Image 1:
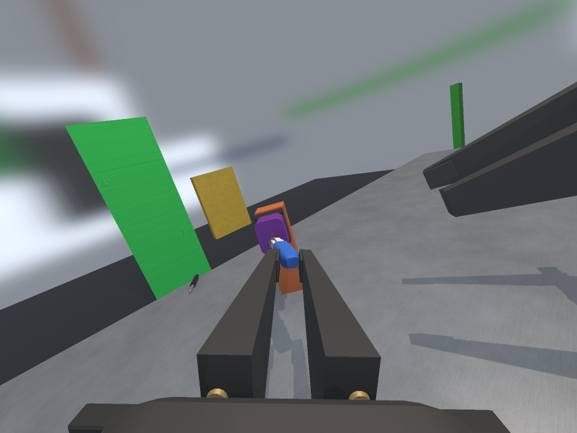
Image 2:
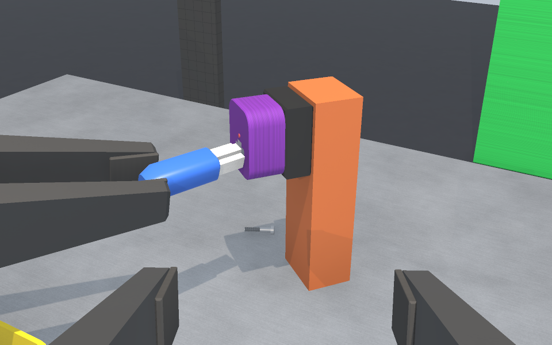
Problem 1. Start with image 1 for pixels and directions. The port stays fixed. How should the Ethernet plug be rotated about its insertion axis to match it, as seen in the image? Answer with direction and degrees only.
counterclockwise 16 degrees
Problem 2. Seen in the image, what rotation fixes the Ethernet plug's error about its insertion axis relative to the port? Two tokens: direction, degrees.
anticlockwise 16
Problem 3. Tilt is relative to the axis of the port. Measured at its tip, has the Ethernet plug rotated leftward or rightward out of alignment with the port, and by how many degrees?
Leftward, 16°
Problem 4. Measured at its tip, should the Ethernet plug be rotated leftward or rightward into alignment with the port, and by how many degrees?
Rightward, 16°
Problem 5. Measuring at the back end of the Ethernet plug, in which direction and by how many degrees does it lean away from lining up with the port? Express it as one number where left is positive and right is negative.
-16°
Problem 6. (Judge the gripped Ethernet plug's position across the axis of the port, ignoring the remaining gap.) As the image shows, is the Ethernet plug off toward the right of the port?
Yes
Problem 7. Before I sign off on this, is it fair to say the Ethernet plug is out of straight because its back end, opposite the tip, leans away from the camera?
No
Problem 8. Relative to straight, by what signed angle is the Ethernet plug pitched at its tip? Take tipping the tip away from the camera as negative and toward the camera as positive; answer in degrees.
-7°
